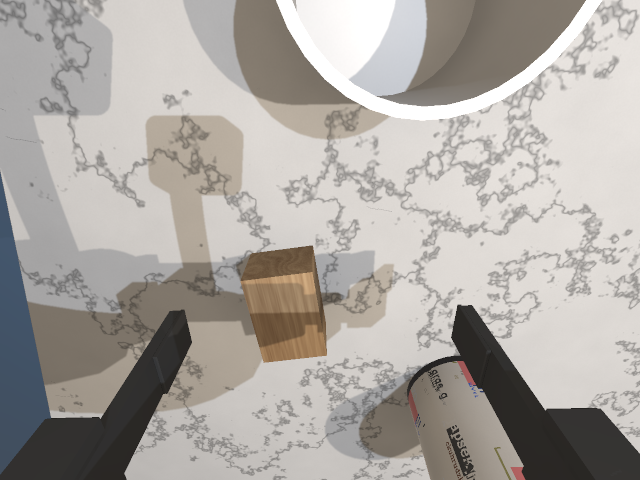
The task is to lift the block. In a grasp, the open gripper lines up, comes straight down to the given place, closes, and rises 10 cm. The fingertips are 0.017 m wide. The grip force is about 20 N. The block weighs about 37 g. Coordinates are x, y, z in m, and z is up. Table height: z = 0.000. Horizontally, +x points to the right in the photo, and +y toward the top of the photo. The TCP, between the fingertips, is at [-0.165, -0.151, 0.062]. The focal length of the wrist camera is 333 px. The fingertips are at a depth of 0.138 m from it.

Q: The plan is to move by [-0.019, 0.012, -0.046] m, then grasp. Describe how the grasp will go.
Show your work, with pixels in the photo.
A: Open fingertips: [178, 250] and [388, 246]
Their height above the table: 0.016 m
Way in: clear.
The fingers overlap it by 0.014 m from their tips.
They meet a corner or a slope.
That's too steep for friction to hold.
Answer: It slips out as the fingers close.

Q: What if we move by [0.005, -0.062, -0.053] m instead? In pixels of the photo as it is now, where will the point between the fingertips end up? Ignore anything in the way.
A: [327, 345]

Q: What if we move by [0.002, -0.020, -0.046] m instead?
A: [324, 298]

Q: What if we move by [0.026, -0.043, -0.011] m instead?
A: [373, 377]

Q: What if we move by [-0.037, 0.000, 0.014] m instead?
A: [222, 347]
